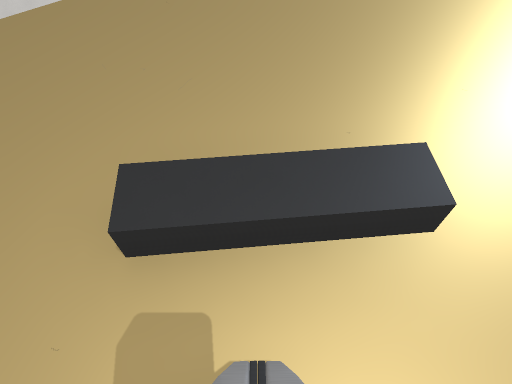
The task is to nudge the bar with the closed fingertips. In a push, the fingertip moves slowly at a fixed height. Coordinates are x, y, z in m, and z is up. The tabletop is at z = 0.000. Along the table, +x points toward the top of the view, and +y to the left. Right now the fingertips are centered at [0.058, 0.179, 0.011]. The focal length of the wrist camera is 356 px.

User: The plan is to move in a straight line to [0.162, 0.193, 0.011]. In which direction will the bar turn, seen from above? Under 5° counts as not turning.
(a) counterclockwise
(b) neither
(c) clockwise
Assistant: c

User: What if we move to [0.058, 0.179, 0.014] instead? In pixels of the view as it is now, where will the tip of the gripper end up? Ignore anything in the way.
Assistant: [257, 363]
